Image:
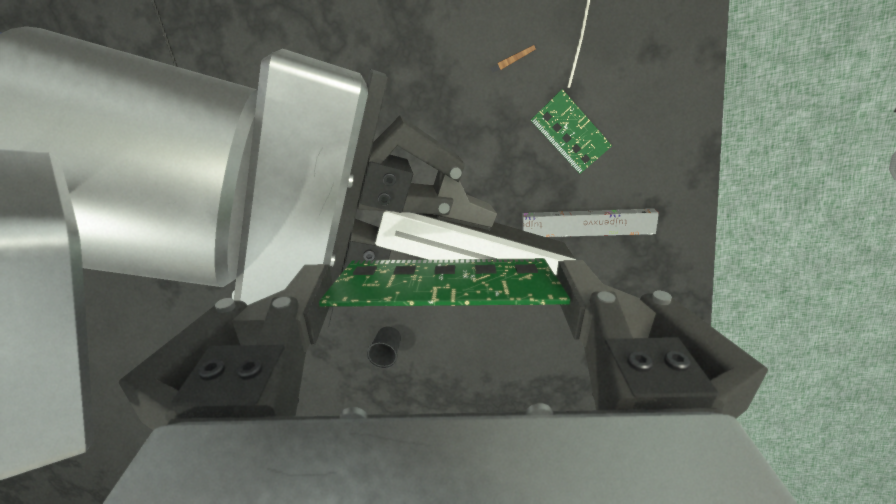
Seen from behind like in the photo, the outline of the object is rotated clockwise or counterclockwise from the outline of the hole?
counterclockwise
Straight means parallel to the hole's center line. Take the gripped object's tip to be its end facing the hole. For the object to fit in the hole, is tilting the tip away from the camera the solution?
No
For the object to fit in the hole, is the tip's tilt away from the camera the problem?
Yes
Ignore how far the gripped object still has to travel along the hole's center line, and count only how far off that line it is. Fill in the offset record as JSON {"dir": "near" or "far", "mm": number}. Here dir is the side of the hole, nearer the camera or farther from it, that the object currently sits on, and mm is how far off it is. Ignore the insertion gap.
{"dir": "near", "mm": 7.6}
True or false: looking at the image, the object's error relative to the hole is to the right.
False
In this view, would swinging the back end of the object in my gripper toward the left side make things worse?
Yes
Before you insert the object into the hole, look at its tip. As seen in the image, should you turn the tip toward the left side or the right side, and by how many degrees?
The left side, 3 degrees
